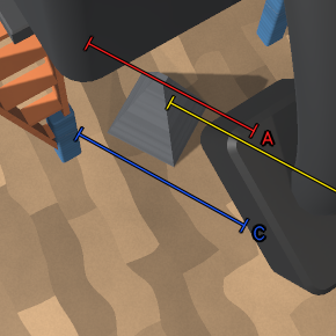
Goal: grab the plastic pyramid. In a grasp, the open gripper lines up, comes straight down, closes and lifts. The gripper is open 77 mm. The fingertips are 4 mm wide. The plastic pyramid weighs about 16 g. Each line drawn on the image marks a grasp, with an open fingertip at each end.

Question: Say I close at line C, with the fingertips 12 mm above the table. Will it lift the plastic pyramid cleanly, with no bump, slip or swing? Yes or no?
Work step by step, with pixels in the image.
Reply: Open fingertips: (78, 134) and (244, 225)
Way in: clear.
Between the pads: nothing. They close 11 mm to the side of it.
Answer: No
